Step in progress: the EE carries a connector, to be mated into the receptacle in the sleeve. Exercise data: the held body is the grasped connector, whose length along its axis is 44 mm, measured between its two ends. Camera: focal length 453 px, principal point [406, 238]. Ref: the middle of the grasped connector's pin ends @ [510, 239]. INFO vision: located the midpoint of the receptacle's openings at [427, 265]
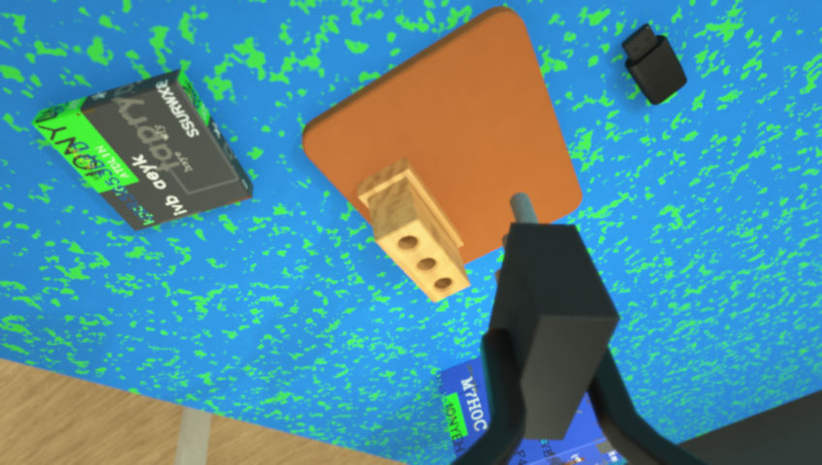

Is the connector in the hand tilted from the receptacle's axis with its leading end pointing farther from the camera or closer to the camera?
Farther
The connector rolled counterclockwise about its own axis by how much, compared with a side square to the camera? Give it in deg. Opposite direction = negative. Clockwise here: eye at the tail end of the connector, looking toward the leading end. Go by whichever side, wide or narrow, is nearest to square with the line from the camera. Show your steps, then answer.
Across its leading end, its midline runs from [502, 239] to [519, 239]
Square to the camera, that would run from [502, 241] to [519, 237]
So it's rolled about 22° clockwise
Answer: -22
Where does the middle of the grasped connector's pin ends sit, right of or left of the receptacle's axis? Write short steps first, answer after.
Leading end at [510, 239], receptacle at [427, 265]
Gap along the axis ≈ 12.2 mm
Pushed straight in, it lands at [496, 208]
Its miss has a component of 84.3 px right
Scale that way ≈ 3.47 px/mm
Offset = 84.3 / 3.47 = 24.3 mm
Answer: Right
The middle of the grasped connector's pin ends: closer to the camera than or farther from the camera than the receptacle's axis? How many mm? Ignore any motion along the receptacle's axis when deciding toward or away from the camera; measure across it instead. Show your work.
Leading end at [510, 239], receptacle at [427, 265]
Gap along the axis ≈ 12.2 mm
Pushed straight in, it lands at [496, 208]
Its miss has a component of 30.7 px closer to the camera
Scale that way ≈ 2.28 px/mm
Offset = 30.7 / 2.28 = 13.5 mm
Answer: 13.5 mm closer
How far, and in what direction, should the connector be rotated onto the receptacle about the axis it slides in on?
31 degrees counterclockwise
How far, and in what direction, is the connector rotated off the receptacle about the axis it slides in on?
31 degrees clockwise
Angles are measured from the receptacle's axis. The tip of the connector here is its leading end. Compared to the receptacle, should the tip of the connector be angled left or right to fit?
Left.
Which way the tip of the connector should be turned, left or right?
It should be turned to the left.
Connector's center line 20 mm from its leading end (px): [526, 294]
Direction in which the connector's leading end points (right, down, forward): [0.01, -0.61, 0.79]
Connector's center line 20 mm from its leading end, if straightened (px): [540, 301]
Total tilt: 13 deg
